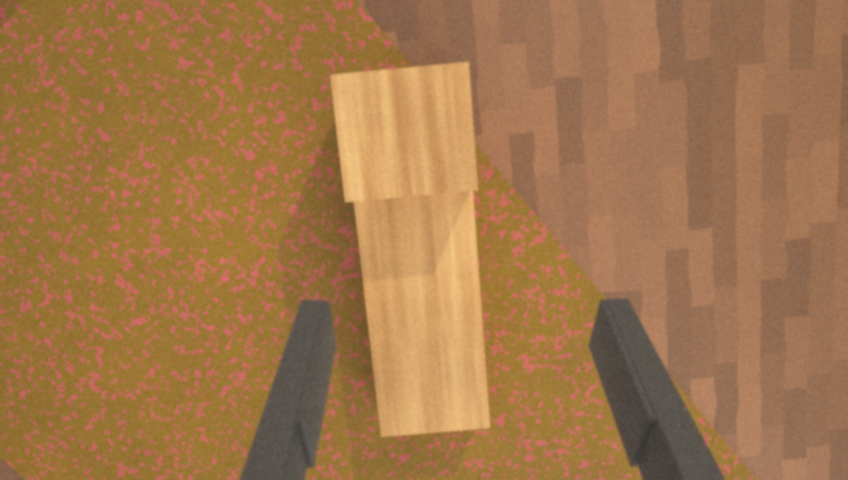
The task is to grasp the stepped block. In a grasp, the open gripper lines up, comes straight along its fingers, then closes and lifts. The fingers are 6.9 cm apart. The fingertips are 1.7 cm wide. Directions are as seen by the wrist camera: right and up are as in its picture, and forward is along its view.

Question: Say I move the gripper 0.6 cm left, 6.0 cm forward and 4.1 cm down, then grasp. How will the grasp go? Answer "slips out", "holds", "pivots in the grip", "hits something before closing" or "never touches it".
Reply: holds

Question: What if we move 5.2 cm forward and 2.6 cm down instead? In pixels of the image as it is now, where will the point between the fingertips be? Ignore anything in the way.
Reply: (452, 372)

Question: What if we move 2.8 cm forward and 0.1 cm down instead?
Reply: (456, 313)

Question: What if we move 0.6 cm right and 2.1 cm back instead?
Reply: (495, 338)
